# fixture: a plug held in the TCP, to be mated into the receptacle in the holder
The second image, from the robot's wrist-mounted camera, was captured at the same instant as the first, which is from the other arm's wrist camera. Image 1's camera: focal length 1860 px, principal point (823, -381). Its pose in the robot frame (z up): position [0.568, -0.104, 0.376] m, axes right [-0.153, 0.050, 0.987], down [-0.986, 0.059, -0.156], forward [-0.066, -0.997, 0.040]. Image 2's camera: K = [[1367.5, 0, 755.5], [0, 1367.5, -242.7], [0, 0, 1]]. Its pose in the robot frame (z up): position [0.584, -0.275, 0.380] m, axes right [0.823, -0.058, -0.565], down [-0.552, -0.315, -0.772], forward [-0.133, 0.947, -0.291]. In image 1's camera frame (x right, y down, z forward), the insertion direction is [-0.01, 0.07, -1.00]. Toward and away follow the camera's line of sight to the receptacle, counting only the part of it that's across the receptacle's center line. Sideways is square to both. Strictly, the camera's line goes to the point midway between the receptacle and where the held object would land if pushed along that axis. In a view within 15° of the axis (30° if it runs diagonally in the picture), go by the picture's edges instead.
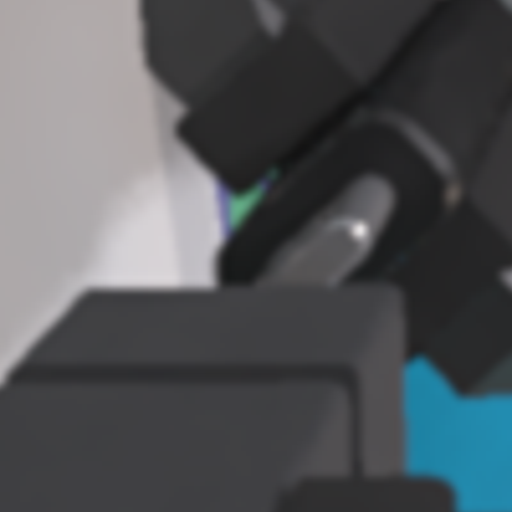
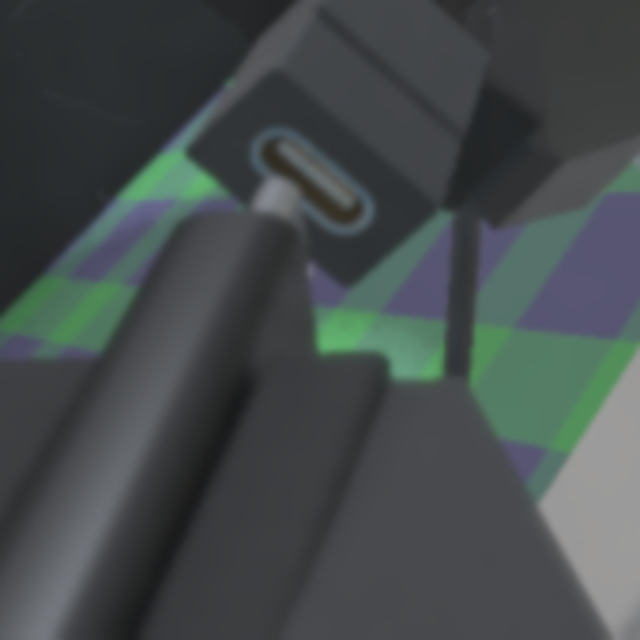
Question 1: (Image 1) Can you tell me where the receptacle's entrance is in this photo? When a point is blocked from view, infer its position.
(242, 384)
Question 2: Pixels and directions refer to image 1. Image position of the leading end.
(301, 281)
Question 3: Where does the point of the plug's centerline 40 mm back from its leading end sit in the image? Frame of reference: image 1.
(437, 67)
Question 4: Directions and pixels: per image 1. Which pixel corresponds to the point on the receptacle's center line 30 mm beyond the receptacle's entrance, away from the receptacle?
(391, 160)
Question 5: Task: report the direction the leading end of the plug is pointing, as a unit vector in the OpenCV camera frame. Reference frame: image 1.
[0.03, 0.04, -1.00]
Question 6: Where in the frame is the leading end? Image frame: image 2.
(286, 232)
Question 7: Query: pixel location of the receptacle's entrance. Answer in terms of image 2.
(312, 181)
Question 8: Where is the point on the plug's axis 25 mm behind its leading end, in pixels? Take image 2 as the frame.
(126, 581)
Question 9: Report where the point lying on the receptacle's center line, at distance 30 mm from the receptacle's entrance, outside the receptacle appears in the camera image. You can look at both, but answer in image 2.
(134, 534)
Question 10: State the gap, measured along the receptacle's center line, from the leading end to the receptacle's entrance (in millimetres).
8 mm
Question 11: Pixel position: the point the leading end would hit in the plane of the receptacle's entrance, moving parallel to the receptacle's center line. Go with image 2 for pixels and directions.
(321, 162)
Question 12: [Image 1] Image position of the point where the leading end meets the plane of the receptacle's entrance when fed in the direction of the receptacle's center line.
(253, 352)
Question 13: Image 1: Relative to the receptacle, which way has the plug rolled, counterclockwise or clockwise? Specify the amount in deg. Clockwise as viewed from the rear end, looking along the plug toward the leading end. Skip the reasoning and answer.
Clockwise, 42 degrees
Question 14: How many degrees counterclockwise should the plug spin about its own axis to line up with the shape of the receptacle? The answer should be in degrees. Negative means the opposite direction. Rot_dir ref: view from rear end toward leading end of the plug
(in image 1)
+42
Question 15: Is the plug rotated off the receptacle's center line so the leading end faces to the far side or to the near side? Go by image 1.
Near side
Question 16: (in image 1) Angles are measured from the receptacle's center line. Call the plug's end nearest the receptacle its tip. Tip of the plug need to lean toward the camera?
No
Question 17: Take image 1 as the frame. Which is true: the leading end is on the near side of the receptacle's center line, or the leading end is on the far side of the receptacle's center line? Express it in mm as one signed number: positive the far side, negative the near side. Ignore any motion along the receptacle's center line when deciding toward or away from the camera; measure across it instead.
-2
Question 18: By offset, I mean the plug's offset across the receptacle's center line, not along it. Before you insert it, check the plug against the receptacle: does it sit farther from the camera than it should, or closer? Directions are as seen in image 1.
Closer
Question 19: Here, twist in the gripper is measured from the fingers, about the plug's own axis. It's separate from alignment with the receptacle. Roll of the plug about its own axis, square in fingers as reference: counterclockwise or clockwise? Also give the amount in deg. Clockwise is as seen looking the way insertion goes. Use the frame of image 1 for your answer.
0 degrees
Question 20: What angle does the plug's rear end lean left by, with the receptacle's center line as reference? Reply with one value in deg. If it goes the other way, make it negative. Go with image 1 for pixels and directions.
+1
